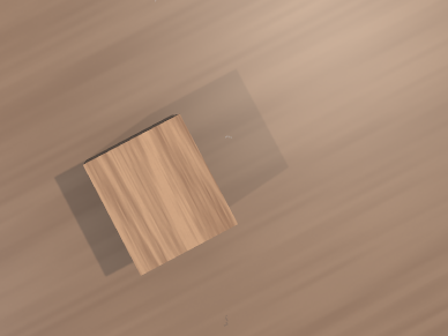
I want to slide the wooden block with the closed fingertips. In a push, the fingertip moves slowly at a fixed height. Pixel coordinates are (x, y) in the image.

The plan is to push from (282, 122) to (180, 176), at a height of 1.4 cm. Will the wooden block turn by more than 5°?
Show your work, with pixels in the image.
In the image, it goes mostly left.
The center of mass is at (157, 189).
The push's line passes through the center of mass.
Pushing left, through the center of mass, slides it with almost no turn.
Answer: No
